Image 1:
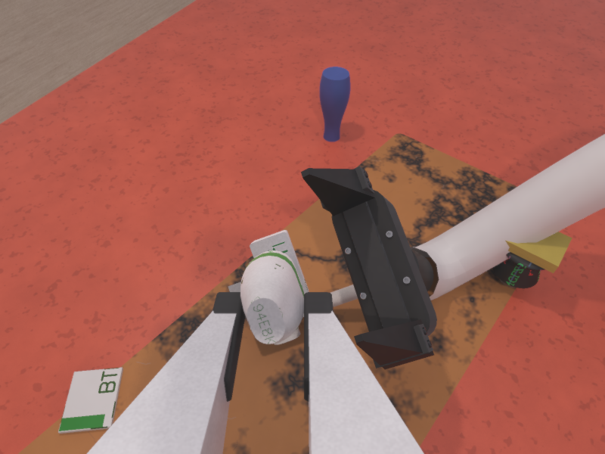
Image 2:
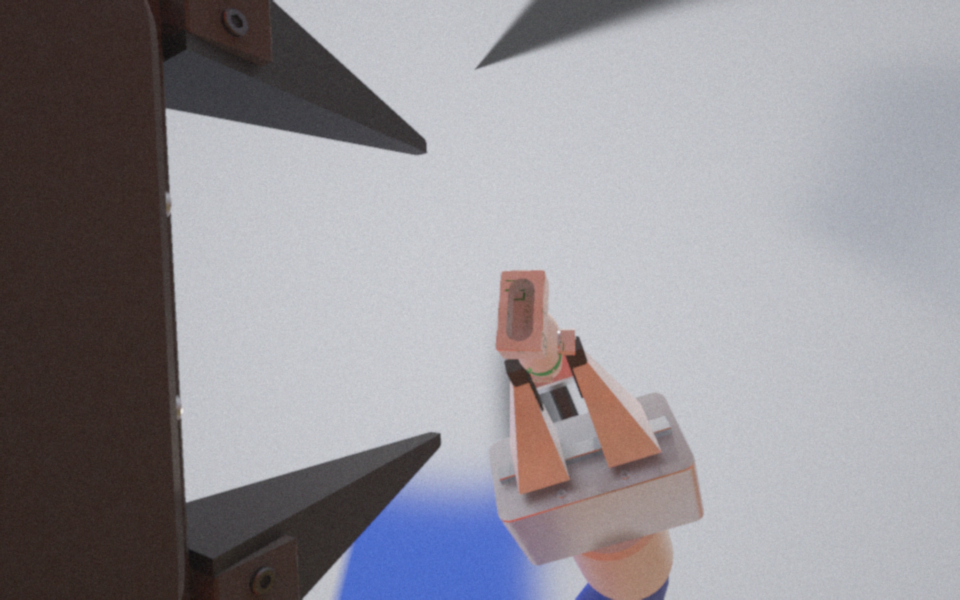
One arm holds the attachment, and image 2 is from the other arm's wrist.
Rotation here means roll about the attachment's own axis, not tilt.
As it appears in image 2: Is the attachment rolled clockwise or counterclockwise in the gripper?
Clockwise
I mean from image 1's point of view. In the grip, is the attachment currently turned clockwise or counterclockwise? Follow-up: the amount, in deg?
20 deg counterclockwise
